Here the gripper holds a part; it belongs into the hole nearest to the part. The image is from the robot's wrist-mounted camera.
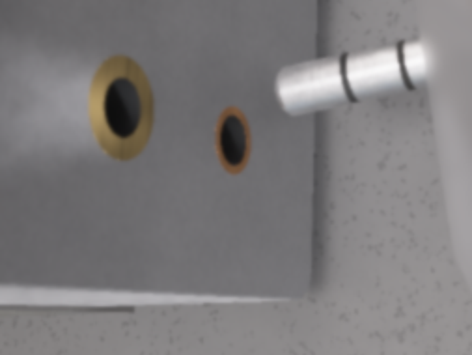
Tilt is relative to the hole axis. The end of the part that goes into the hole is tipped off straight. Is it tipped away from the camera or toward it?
toward
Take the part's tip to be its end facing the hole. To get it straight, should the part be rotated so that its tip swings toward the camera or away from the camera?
Away from the camera
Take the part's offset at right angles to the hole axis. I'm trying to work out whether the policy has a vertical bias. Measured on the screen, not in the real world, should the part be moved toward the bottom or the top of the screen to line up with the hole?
Bottom
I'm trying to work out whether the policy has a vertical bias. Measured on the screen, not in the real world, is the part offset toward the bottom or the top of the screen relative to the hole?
Top
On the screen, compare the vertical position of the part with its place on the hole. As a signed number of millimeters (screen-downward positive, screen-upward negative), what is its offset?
-5.6 mm
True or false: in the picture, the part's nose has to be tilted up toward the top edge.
True
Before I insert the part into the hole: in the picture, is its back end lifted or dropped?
Lifted
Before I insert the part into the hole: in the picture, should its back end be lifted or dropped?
Dropped
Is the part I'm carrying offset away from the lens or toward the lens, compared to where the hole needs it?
It's offset toward the lens.
